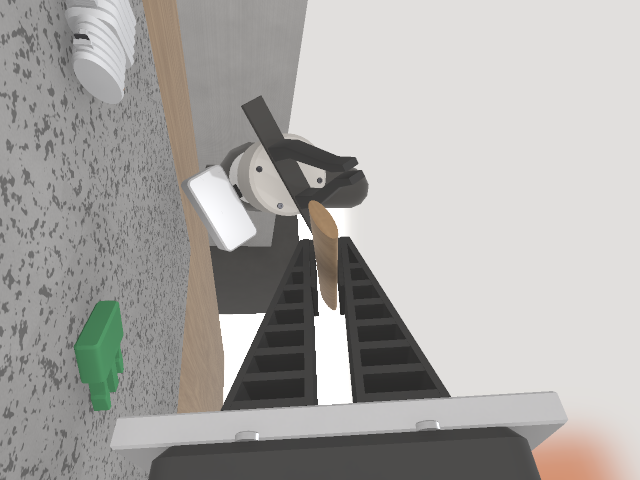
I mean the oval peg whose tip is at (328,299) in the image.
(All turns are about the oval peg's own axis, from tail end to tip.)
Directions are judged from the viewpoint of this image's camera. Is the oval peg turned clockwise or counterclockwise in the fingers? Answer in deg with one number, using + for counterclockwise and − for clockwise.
29
